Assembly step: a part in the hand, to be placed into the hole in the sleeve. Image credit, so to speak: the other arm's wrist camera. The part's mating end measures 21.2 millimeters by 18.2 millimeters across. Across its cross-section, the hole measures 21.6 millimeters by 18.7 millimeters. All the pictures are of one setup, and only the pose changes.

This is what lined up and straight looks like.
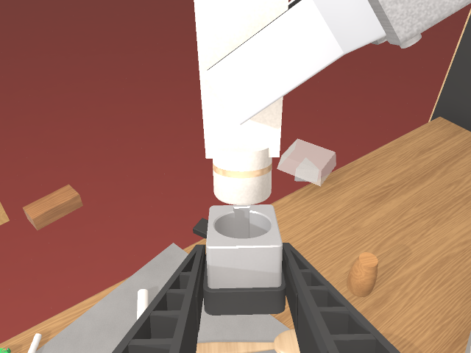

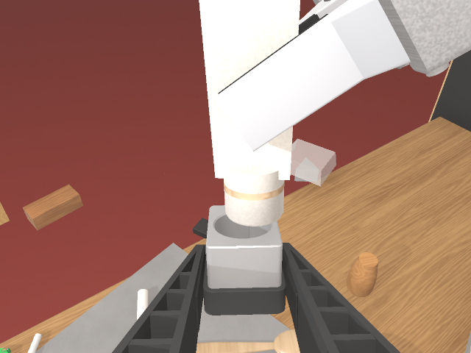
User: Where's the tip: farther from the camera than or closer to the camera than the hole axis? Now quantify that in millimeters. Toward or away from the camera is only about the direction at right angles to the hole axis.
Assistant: closer, 3.6 mm
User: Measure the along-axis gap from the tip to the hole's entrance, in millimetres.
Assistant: 6.0 mm
